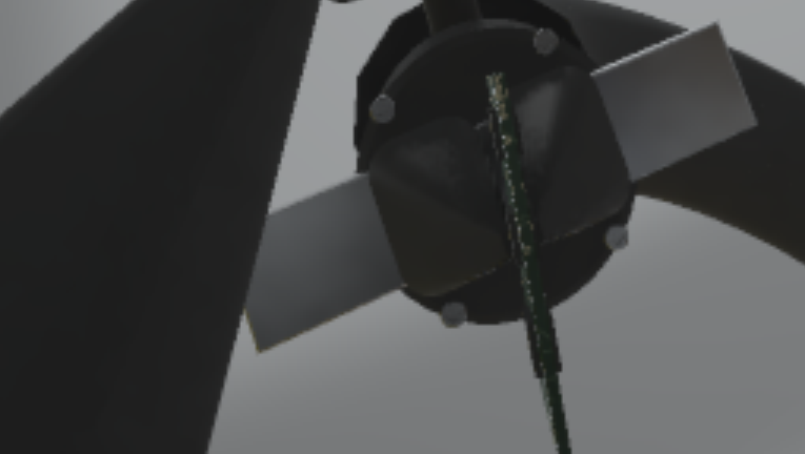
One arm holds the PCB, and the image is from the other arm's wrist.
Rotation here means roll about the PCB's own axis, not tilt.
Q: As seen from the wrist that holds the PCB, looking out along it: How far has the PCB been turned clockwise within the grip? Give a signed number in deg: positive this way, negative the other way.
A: -10

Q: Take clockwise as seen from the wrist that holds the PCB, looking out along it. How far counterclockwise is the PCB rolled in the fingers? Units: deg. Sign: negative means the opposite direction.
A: 10

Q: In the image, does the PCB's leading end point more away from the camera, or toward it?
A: Toward

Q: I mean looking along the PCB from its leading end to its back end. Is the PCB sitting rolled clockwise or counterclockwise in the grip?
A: Clockwise
